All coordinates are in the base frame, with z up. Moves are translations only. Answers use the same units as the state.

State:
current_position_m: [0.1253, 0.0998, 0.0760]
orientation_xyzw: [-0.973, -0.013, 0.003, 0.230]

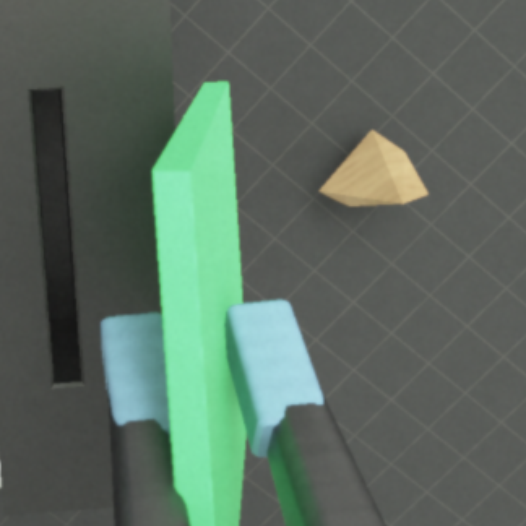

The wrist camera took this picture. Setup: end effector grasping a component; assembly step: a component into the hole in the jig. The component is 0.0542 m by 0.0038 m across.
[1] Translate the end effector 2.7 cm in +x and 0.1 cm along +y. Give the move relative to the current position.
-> [0.0270, 0.0010, 0.0000]

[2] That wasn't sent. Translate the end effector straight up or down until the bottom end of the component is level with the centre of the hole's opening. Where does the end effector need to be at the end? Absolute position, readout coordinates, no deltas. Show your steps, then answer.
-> Now at [0.1253, 0.0998, 0.0760]
Move by [0.0000, 0.0000, -0.0061]
x: 0.1253 + 0.0000 = 0.1253
y: 0.0998 + 0.0000 = 0.0998
z: 0.0760 - 0.0061 = 0.0699
Answer: [0.1253, 0.0998, 0.0699]
